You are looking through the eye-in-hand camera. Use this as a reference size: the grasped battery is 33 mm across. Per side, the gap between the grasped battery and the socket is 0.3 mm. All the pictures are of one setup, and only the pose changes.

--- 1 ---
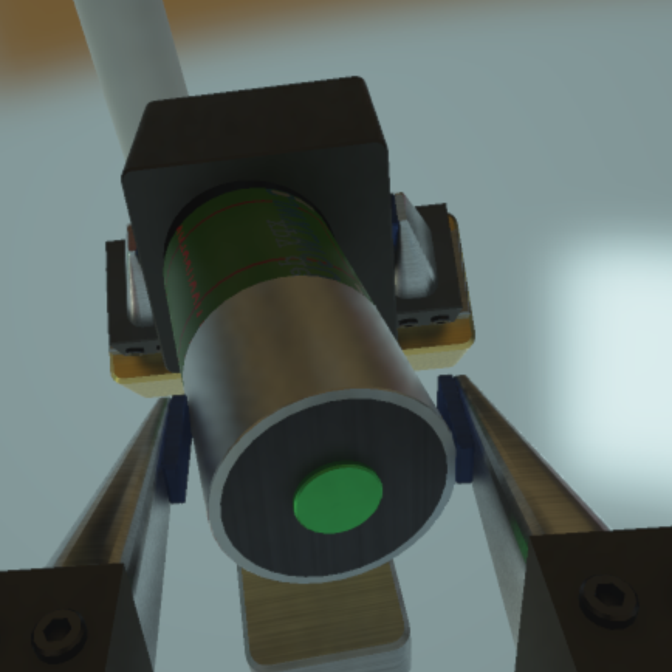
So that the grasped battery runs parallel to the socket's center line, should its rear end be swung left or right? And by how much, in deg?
left, 11°
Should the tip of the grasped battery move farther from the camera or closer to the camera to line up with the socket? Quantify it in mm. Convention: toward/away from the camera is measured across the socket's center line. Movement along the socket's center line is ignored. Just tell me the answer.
0.0 mm
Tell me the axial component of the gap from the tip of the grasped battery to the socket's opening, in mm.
3.1 mm

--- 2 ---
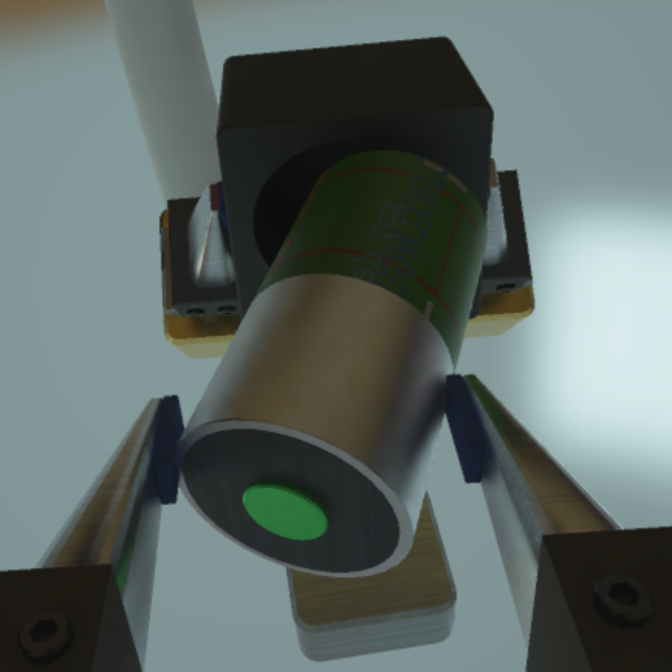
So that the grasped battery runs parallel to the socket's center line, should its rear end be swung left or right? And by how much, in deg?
right, 22°
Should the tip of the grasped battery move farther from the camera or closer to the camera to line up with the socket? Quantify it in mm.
farther, 0.2 mm
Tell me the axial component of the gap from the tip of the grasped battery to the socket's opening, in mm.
6.1 mm

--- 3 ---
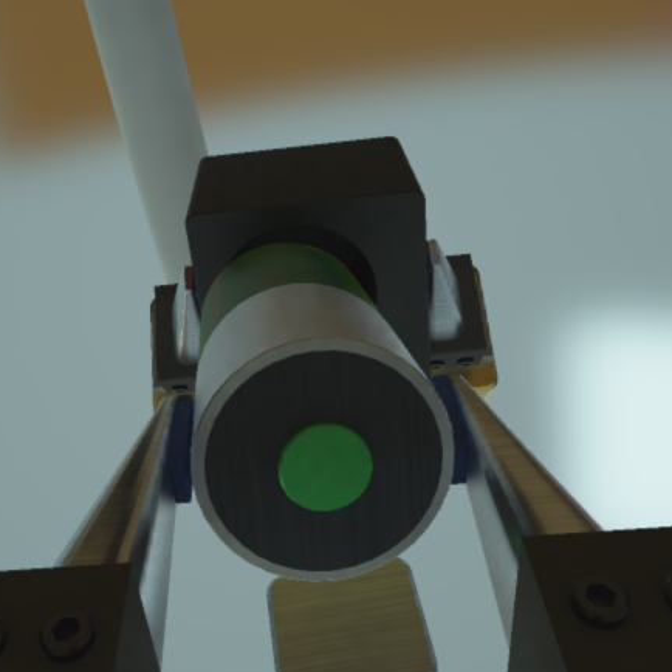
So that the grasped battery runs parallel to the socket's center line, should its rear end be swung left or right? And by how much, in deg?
left, 4°
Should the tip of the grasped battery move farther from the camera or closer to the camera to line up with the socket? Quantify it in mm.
farther, 1.9 mm
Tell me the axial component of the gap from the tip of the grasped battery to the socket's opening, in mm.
14.8 mm

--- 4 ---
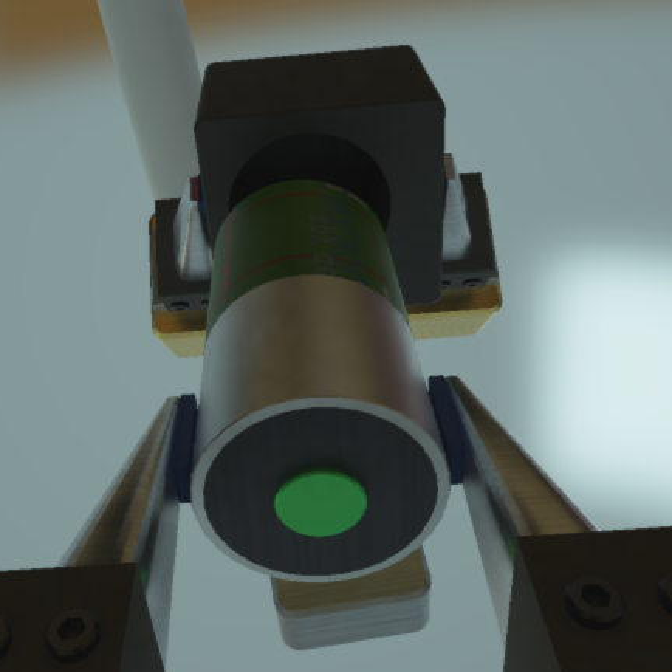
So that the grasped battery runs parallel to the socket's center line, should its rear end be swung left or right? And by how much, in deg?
0°
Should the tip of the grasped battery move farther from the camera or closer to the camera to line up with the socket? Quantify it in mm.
closer, 1.7 mm
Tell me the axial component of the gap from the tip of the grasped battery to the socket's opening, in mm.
16.5 mm
